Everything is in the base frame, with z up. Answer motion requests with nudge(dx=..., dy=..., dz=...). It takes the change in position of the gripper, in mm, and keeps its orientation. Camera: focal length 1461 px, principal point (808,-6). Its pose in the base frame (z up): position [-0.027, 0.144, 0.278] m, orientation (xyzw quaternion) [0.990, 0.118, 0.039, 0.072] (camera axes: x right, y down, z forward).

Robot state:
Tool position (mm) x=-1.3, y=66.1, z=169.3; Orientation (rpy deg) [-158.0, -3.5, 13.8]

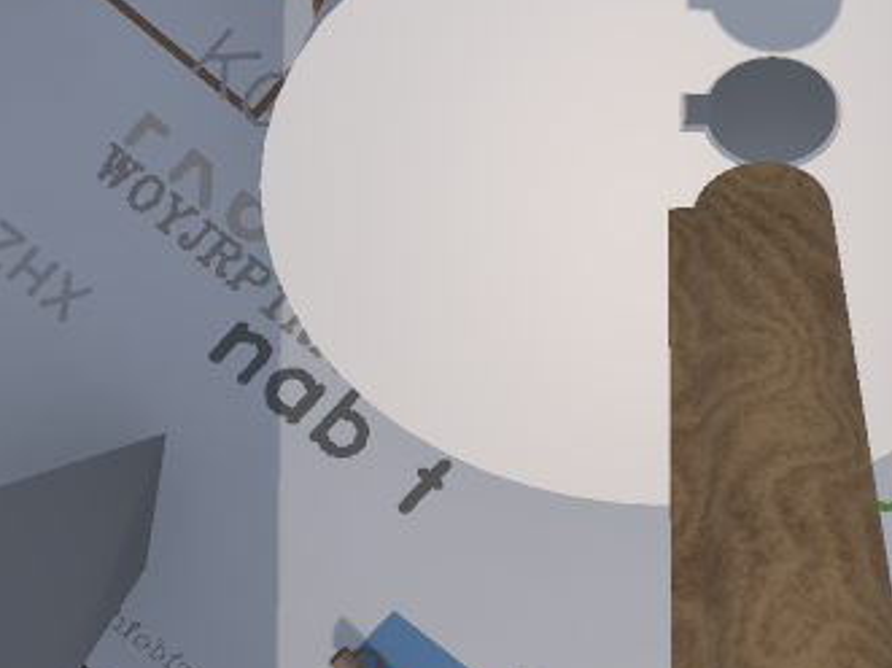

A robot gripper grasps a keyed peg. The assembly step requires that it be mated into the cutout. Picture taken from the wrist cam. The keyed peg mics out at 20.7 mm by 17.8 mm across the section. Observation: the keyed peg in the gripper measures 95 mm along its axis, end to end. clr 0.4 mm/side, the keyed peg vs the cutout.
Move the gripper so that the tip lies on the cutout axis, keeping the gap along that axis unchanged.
nudge(dx=1.9, dy=-0.5, dz=-0.4)
